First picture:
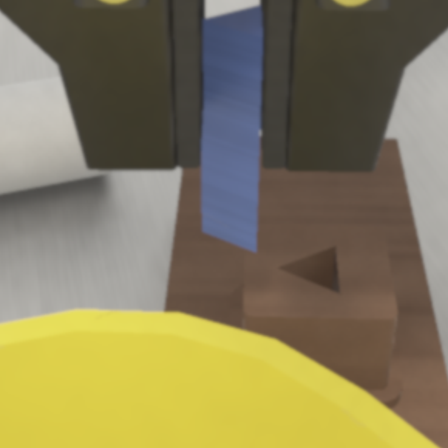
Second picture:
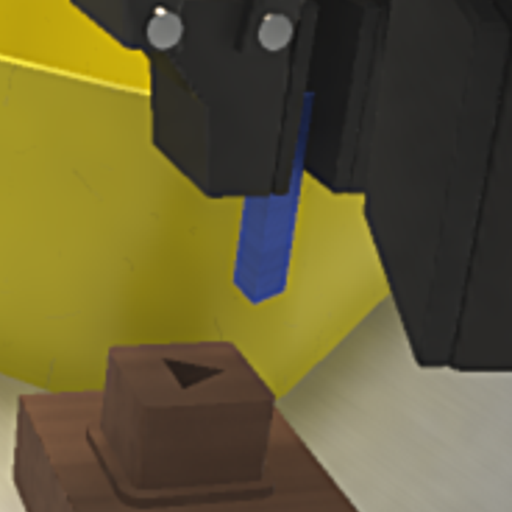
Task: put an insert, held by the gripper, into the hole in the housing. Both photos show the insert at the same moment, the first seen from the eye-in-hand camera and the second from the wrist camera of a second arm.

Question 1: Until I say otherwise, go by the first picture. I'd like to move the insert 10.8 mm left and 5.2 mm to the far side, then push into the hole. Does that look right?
No. That move goes the wrong way. Move the insert 10.8 mm right and 5.2 mm to the far side. Then push it straight in.

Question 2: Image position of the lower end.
(237, 231)

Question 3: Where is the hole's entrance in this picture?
(317, 268)

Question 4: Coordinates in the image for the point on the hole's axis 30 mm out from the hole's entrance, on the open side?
(331, 82)

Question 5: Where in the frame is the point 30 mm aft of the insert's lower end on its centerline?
(241, 24)

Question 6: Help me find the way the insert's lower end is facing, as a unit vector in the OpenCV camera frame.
[-0.02, 0.84, 0.54]

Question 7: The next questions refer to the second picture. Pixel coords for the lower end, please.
(257, 292)

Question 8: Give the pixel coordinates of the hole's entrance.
(190, 372)

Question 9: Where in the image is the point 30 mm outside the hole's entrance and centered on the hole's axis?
(216, 179)

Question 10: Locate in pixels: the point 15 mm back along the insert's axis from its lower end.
(271, 198)

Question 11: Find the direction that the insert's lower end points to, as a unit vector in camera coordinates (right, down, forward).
[-0.09, 0.92, 0.39]

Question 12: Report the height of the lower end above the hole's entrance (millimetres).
10.3 mm

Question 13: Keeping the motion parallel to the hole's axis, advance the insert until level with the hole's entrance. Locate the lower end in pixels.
(247, 354)

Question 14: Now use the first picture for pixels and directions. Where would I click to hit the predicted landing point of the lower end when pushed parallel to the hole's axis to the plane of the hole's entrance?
(237, 290)
